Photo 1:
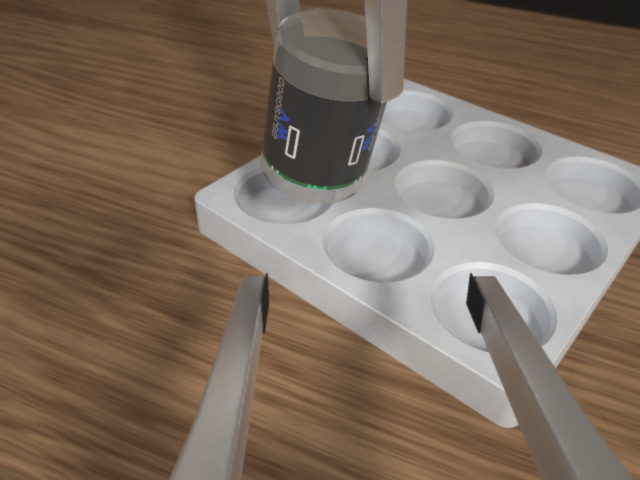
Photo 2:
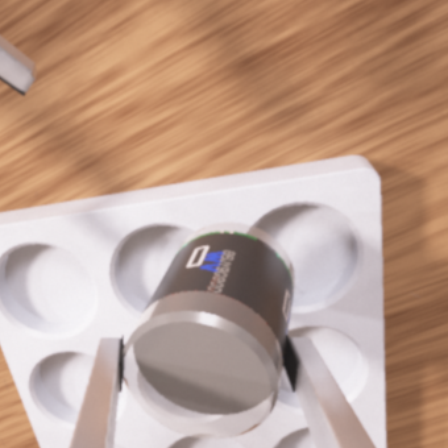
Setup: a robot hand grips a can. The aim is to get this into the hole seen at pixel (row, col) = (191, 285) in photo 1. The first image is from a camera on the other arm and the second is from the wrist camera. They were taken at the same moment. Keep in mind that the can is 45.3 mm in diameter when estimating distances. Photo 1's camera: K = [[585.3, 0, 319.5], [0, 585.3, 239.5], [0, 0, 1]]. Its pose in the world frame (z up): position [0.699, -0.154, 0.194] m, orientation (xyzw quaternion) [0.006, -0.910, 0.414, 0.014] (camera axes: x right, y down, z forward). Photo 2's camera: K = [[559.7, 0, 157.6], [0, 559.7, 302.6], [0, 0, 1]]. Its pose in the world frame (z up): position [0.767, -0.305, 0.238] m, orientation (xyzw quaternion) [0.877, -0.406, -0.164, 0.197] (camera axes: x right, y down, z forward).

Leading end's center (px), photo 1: (312, 171)
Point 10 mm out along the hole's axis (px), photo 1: (284, 175)
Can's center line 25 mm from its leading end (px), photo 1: (322, 123)
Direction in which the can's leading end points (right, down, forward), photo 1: [-0.17, 0.69, 0.71]
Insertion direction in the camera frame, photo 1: [-0.03, 0.75, 0.66]
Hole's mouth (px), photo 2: (300, 259)
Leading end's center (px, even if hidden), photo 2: (233, 276)
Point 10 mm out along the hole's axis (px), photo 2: (302, 270)
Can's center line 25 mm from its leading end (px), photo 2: (220, 312)
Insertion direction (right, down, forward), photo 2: [0.13, -0.48, 0.87]
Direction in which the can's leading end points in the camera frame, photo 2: [0.27, -0.51, 0.81]
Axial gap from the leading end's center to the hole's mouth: 29.8 mm
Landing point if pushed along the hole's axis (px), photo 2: (233, 245)
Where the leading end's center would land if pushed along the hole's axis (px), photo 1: (311, 224)
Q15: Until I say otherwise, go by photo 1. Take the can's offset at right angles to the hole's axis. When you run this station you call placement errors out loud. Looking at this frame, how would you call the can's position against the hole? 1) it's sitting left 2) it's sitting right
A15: 2
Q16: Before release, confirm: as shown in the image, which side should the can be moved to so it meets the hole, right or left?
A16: Left
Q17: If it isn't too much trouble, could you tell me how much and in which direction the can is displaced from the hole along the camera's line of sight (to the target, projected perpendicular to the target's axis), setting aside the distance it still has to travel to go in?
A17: 25.1 mm toward the camera
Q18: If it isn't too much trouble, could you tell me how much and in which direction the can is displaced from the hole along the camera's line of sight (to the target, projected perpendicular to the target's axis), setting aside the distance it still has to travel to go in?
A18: 25.1 mm toward the camera
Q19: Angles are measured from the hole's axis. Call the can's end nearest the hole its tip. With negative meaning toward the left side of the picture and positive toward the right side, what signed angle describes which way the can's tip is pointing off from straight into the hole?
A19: -7.7°
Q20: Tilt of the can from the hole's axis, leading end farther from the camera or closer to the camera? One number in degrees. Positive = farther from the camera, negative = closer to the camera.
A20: 4.9
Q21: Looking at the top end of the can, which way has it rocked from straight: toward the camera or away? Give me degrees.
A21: Toward the camera, 4.9°
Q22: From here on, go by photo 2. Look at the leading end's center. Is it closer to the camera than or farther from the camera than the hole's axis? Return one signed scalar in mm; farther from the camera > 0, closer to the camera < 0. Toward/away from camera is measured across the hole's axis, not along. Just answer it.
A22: -10.0
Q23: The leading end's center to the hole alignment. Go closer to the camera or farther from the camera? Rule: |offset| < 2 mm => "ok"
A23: Farther
